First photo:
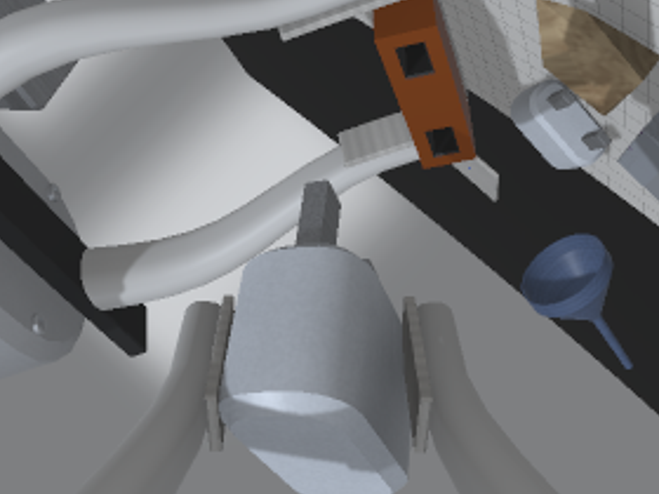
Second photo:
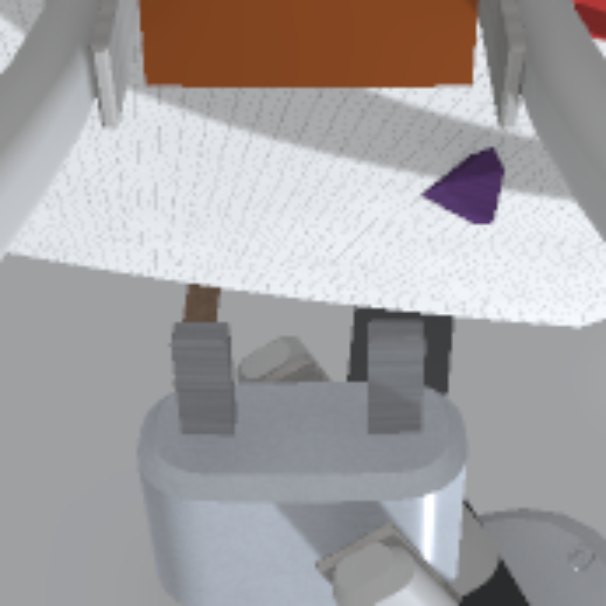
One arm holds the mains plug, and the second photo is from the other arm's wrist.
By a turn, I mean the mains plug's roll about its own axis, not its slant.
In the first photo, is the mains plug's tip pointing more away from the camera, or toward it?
Away

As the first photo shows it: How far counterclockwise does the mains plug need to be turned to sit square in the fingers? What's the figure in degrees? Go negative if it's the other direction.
-20
